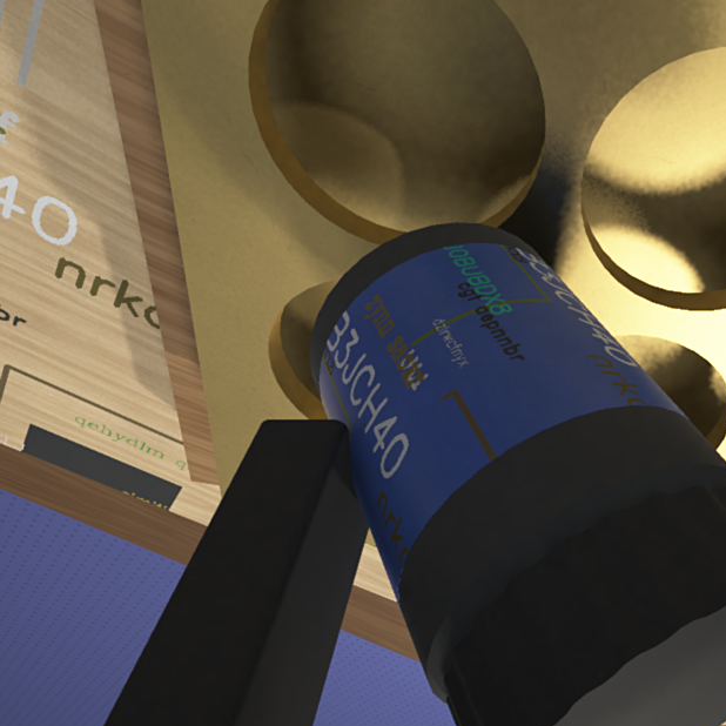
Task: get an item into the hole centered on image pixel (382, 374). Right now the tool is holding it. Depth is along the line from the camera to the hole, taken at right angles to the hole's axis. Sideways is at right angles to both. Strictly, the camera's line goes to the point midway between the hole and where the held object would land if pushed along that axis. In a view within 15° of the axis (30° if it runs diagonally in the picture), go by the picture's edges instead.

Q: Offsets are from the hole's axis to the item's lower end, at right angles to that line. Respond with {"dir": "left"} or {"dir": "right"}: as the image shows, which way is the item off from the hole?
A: {"dir": "right"}
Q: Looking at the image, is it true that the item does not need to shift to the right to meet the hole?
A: Yes
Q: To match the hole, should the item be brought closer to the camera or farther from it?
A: Farther
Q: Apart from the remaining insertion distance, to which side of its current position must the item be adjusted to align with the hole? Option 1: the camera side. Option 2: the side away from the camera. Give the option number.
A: 2
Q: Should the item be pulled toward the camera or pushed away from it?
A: pushed
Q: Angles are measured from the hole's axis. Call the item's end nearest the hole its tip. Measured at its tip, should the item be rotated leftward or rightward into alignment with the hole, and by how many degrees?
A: Rightward, 28°
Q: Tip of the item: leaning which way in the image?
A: Left
